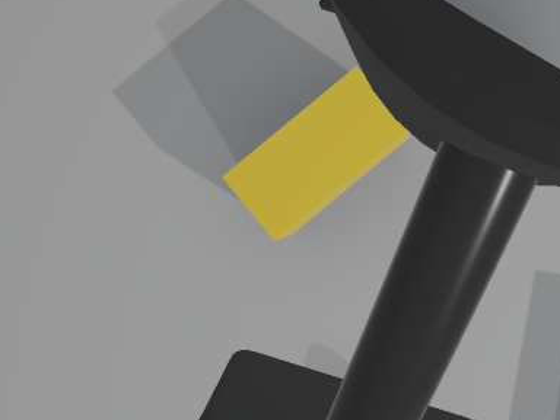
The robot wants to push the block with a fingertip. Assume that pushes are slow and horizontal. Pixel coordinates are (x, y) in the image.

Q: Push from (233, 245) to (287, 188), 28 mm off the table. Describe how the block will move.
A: It slides along with almost no turn.
